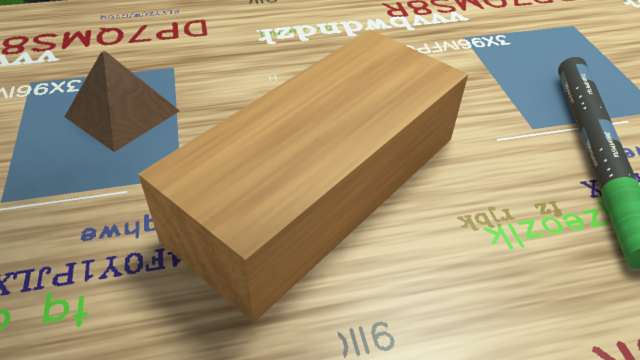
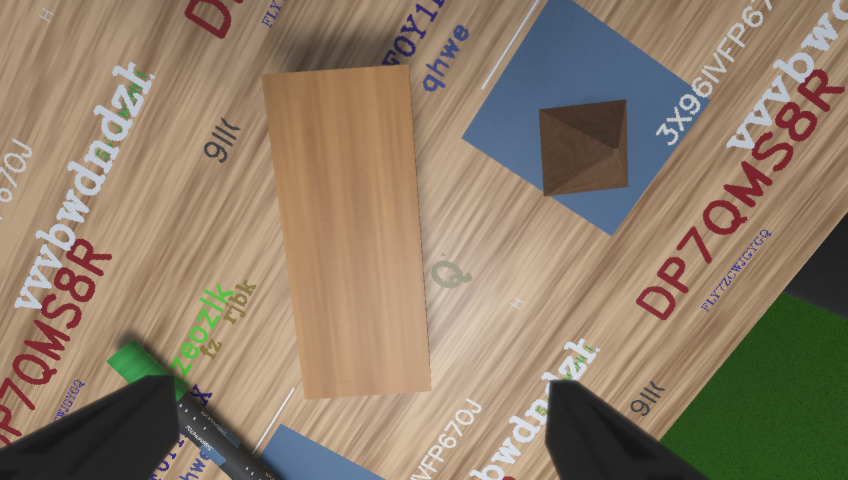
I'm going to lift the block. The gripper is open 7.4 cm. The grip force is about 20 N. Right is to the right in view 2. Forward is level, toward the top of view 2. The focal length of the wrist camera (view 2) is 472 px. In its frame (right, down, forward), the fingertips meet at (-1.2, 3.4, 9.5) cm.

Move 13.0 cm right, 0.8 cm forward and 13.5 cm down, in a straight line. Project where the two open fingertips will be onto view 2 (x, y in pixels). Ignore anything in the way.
(590, 231) and (743, 234)

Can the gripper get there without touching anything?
Yes
